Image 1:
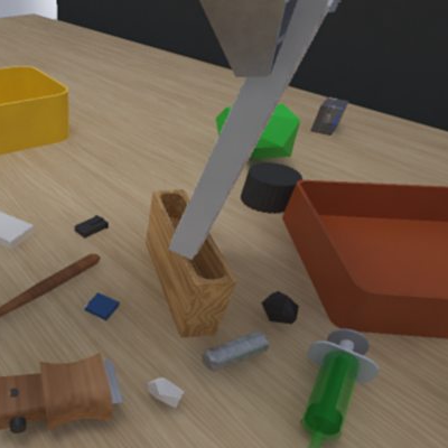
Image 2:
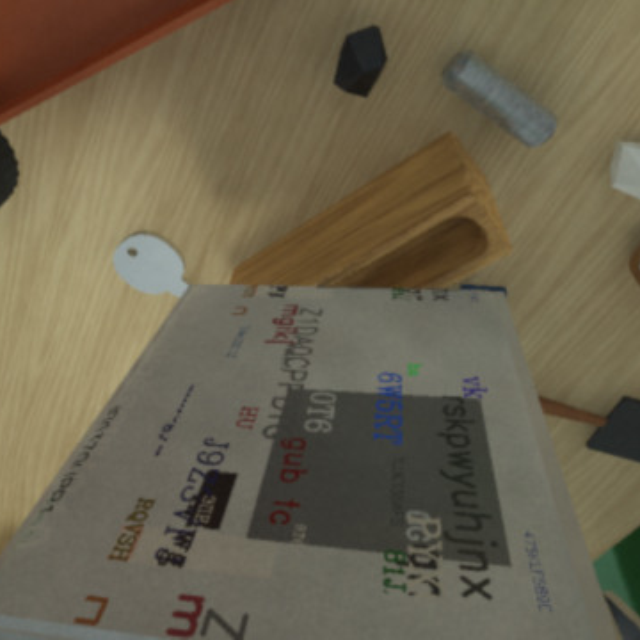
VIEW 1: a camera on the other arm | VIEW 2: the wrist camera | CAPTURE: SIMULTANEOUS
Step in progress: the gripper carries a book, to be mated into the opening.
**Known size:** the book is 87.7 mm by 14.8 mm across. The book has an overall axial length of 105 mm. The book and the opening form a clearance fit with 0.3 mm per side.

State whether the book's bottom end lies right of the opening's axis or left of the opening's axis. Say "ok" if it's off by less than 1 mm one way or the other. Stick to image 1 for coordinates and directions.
Right
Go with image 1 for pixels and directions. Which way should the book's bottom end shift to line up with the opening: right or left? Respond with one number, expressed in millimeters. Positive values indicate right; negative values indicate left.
-6
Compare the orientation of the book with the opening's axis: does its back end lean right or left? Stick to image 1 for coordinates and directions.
Right
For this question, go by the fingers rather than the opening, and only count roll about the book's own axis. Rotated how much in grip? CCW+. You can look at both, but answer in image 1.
+6°
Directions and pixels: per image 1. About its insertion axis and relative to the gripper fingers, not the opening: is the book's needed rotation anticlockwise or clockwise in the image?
clockwise
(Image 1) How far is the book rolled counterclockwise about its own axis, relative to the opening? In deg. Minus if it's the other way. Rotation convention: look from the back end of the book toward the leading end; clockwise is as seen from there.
-34
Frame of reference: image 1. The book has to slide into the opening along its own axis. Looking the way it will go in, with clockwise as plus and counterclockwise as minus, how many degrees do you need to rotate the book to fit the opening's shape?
-34°
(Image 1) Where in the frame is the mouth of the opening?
[189, 229]
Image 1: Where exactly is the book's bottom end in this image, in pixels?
[203, 216]
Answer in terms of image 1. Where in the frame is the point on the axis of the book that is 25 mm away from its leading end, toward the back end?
[222, 177]
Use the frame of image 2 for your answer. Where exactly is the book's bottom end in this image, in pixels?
[337, 308]
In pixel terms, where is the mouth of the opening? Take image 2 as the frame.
[348, 303]
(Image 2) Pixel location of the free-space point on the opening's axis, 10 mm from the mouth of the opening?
[348, 325]
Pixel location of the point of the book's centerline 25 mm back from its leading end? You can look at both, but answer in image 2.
[327, 357]
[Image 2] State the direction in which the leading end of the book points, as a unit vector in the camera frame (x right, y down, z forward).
[0.19, -0.34, 0.92]
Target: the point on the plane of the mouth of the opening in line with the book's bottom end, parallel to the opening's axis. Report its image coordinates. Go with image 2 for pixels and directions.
[338, 288]
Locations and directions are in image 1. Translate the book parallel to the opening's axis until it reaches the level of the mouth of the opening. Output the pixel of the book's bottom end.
[199, 229]
